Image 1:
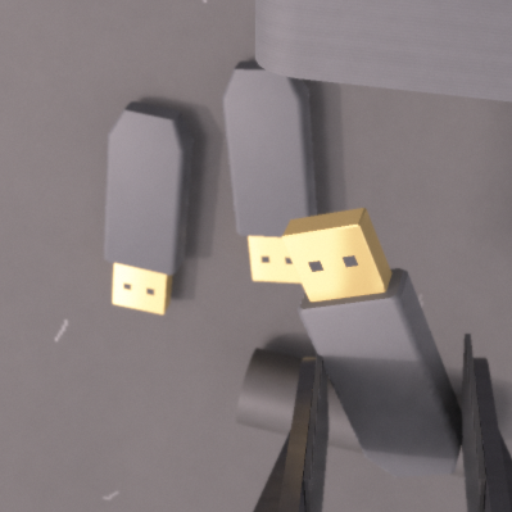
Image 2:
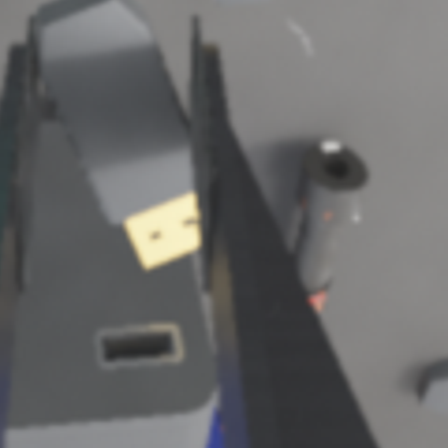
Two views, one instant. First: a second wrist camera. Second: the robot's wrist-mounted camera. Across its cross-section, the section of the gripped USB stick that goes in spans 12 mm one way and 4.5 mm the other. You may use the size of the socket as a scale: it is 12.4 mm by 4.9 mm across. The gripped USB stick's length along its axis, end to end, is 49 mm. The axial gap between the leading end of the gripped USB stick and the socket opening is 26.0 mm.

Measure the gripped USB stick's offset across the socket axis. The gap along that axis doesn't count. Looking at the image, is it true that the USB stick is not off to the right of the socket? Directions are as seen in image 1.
Yes

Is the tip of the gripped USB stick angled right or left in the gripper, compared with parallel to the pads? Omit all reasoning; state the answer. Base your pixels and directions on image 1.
left

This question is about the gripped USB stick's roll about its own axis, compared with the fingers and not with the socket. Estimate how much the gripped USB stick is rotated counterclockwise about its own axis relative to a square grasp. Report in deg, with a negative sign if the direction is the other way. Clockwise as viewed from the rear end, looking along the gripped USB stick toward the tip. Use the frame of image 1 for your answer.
11.8

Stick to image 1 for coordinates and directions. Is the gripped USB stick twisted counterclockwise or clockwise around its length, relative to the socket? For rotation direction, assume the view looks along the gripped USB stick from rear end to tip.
counterclockwise

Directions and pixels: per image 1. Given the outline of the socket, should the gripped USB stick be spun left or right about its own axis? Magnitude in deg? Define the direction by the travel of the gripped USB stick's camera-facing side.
4.7 degrees right

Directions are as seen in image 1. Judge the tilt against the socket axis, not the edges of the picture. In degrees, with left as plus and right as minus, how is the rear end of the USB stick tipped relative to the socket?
-21.7°

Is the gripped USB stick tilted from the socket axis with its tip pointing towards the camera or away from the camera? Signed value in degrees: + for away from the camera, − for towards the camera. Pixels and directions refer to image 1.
-0.7

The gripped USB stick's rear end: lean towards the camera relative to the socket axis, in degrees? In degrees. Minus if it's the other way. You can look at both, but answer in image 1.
-0.7

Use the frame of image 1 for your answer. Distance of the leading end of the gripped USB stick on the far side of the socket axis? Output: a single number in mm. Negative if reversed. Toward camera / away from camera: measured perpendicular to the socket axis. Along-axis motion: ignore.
0.4
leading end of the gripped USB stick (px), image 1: (323, 221)
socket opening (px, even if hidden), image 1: (362, 48)
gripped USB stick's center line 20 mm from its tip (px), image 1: (369, 330)
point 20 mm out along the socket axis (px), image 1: (354, 186)
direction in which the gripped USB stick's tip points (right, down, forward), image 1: [-0.31, -0.84, -0.45]
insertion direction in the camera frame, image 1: [0.07, -0.89, -0.46]
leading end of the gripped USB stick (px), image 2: (179, 241)
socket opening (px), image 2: (138, 345)
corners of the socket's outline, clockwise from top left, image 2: (100, 334), (173, 329), (178, 356), (103, 362)
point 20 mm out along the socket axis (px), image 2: (148, 267)
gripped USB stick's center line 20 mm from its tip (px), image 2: (140, 152)
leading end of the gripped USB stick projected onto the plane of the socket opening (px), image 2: (163, 344)
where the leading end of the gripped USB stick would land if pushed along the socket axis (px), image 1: (329, 45)

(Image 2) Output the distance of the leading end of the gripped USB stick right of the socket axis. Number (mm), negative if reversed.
4.1

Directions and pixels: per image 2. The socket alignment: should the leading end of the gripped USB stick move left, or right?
left
